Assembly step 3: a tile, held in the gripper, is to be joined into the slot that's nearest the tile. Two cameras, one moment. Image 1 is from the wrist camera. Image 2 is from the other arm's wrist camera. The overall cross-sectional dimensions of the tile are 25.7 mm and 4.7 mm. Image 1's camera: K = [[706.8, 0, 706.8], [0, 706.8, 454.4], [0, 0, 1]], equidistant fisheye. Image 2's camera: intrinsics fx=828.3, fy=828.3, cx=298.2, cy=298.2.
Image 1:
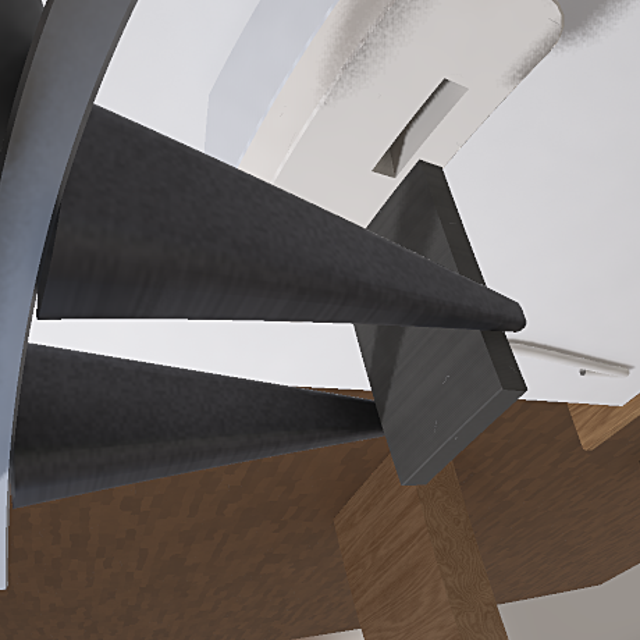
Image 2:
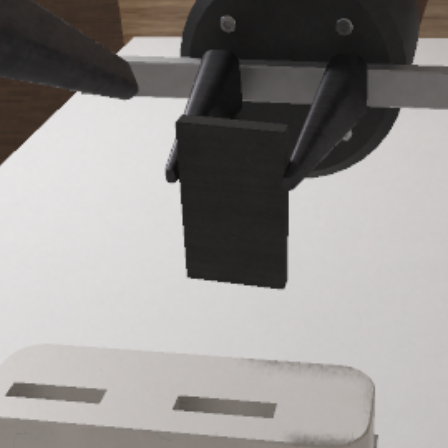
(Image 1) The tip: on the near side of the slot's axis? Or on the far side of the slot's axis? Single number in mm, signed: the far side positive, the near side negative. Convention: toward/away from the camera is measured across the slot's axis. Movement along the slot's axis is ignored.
-11
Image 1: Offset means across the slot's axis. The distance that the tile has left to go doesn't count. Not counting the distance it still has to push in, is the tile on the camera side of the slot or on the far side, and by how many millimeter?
On the camera side, 11 mm.
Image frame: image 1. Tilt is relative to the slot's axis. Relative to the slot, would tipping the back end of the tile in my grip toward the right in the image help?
No
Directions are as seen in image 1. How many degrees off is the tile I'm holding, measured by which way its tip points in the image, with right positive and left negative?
-4°
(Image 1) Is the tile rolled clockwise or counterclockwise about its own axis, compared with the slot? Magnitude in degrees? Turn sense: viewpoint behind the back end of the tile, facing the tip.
2° clockwise
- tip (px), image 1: (386, 216)
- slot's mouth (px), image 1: (417, 130)
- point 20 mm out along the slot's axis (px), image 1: (433, 198)
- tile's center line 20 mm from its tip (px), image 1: (415, 309)
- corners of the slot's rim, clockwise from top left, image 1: (444, 78), (469, 88), (395, 178), (371, 171)
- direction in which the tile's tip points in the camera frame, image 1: [-0.44, -0.87, 0.25]
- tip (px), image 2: (237, 279)
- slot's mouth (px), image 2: (224, 406)
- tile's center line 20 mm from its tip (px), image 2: (235, 211)
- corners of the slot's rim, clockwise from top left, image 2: (178, 395), (277, 403), (273, 418), (171, 410)
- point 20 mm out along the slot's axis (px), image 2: (218, 345)
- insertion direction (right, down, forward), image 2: [0.03, 0.85, 0.53]
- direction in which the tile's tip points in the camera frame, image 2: [-0.01, 0.81, 0.58]
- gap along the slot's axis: 31 mm
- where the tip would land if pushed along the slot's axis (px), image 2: (244, 375)
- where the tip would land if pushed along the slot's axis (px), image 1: (367, 101)
